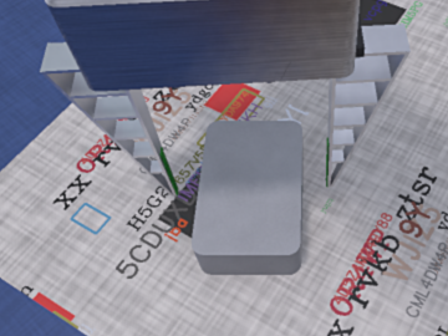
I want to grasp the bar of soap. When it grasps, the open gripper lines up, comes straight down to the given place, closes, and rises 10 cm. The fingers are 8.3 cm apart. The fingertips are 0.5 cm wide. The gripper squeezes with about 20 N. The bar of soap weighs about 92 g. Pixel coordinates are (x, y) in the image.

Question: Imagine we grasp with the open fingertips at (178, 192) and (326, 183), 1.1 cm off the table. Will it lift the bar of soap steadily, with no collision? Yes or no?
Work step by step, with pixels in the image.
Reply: Way in: clear.
The fingers overlap it by 1.4 cm from their tips.
Width at the pads: 5.4 cm
Once gripped, the pads press on it head-on.
Weight: about 92 g
Center of mass: (252, 194), 0.6 cm horizontally from the middle of where it's gripped
The pads can hold that.
Answer: Yes
